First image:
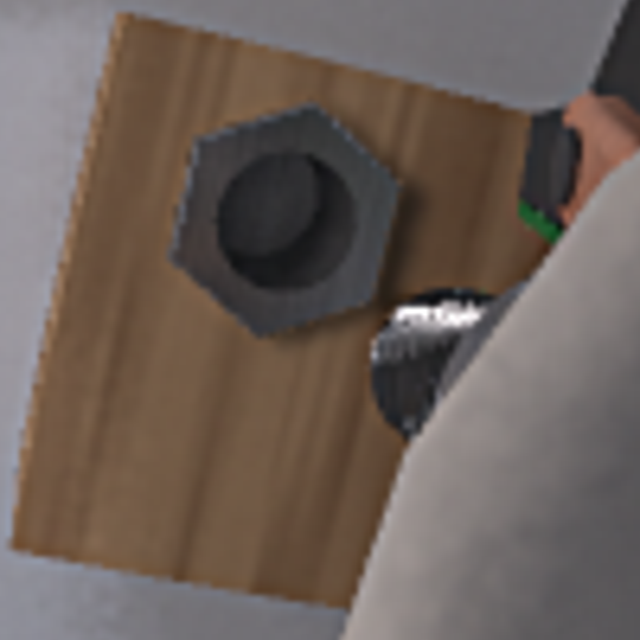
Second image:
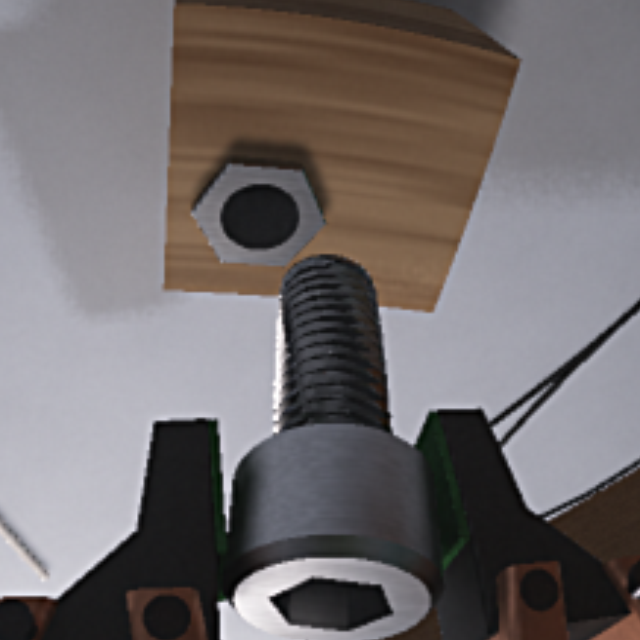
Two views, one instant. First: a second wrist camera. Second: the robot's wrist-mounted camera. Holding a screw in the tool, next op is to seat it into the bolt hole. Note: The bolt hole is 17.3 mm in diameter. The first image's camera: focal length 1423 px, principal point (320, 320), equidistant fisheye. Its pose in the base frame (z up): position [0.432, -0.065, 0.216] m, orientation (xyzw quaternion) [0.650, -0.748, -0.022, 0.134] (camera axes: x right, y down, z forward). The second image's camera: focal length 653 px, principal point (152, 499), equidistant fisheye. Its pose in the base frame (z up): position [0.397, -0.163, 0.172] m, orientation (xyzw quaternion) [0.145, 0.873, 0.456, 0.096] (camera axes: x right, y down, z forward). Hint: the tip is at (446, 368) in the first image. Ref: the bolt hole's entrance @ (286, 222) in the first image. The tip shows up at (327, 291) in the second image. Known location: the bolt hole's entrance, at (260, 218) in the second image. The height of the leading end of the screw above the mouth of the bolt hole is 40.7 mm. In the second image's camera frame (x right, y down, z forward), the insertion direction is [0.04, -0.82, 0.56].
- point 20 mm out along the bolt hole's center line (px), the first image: (314, 248)
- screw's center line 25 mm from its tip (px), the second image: (332, 403)
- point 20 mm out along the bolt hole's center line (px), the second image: (269, 269)
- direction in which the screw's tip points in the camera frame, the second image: [0.16, -0.82, 0.55]
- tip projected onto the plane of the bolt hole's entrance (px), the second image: (295, 176)
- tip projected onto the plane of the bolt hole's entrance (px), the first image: (361, 289)
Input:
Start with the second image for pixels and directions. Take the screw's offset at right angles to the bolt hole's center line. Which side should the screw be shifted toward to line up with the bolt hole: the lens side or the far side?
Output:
the far side
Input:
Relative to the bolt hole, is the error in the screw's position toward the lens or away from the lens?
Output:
Toward the lens
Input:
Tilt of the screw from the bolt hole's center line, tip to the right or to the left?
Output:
right
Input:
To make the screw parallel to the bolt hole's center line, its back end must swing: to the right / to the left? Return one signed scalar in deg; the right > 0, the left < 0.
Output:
7
